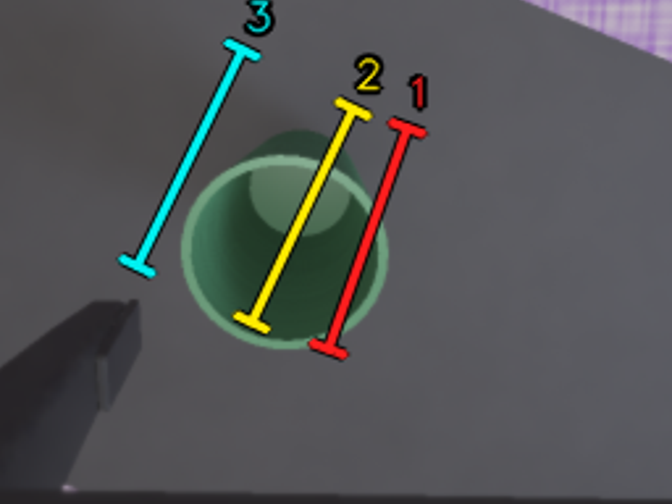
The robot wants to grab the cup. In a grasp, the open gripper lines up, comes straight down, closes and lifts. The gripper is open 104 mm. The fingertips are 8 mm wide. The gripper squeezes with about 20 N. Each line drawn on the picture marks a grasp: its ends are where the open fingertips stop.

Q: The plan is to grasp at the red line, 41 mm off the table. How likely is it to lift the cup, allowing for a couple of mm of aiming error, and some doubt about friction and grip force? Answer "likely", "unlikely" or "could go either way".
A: unlikely
